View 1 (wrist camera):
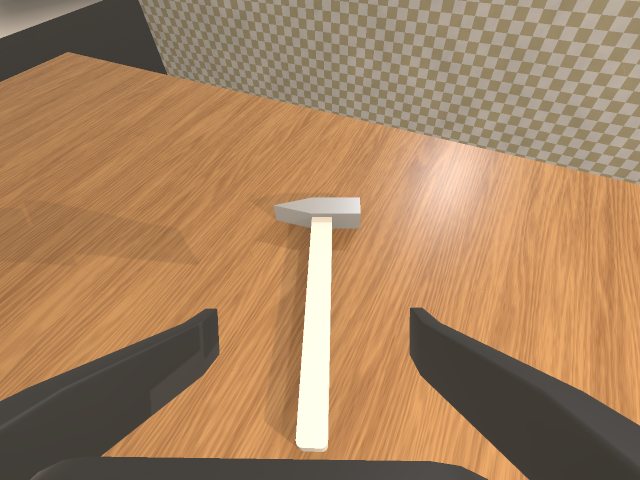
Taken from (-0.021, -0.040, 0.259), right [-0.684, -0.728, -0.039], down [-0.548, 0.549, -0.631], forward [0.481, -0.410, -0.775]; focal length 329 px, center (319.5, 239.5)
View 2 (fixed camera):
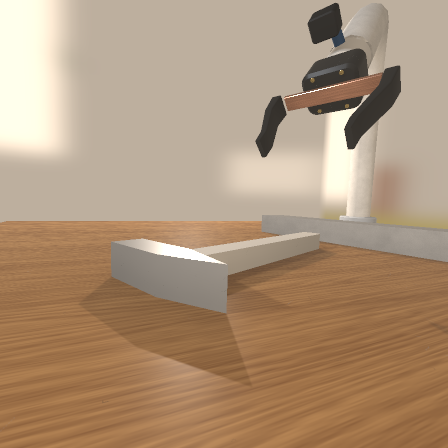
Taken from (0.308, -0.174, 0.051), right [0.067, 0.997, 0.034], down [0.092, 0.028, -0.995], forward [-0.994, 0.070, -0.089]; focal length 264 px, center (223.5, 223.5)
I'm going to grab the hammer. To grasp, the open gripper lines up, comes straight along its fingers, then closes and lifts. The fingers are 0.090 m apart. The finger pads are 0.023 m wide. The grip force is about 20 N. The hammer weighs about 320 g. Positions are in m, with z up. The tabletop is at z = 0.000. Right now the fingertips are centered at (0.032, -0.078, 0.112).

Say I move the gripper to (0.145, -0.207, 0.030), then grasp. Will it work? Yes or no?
No

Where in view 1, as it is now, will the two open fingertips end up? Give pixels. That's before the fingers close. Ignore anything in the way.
(292, 202) and (383, 201)

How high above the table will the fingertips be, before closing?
0.030 m

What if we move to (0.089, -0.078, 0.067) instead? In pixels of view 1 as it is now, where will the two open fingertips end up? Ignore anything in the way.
(191, 301) and (327, 300)

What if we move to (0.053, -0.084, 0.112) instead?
(206, 296) and (383, 295)

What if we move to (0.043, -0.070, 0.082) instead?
(211, 350) and (375, 350)

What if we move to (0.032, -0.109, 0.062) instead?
(282, 331) and (426, 331)
